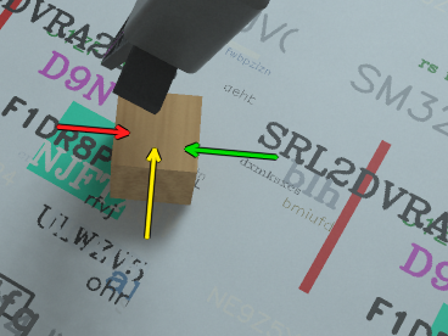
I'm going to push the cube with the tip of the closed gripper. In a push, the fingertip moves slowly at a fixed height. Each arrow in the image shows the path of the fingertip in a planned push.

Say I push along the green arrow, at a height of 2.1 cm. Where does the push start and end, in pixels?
From (275, 157) to (187, 149)

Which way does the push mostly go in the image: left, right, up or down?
left

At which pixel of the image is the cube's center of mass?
(155, 147)

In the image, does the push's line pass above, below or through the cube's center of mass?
Through it

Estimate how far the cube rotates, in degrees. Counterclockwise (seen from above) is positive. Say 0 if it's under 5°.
0
